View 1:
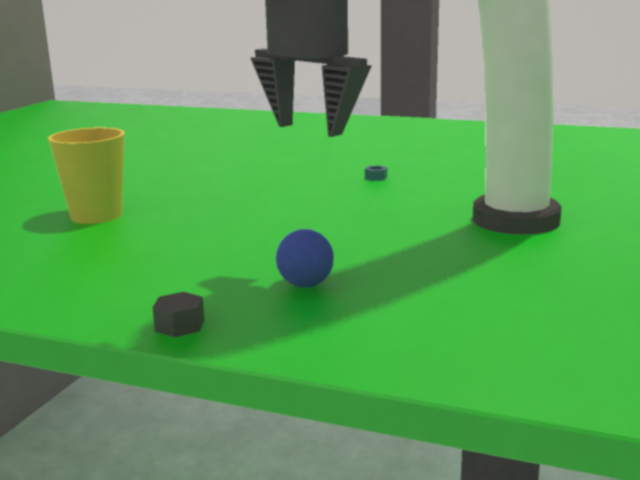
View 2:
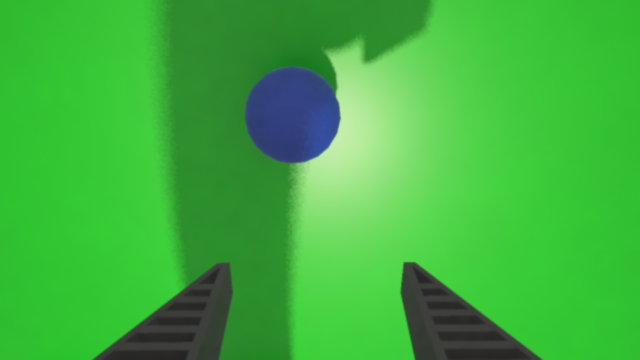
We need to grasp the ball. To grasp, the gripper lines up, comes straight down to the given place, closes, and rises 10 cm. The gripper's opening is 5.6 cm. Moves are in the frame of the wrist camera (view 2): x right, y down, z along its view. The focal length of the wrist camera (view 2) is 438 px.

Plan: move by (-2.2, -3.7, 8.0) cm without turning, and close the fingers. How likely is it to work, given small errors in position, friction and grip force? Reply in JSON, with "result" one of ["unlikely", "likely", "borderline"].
{"result": "unlikely"}

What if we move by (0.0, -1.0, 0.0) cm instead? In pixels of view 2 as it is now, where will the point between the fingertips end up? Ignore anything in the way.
(316, 248)

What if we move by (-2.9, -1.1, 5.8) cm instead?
(253, 226)
